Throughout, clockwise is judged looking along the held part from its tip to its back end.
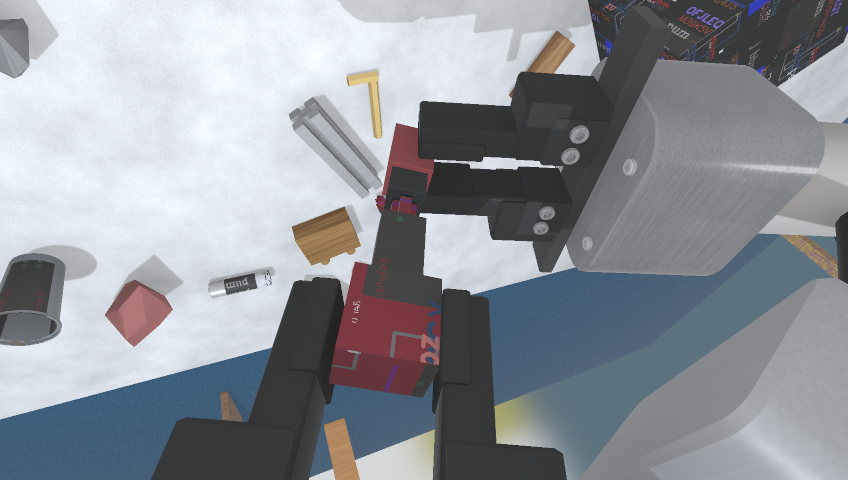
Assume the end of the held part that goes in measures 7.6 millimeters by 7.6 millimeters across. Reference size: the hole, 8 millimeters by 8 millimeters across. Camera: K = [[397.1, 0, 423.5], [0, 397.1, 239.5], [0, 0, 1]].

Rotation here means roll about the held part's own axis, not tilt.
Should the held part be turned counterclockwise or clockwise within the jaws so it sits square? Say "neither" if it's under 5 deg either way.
Clockwise
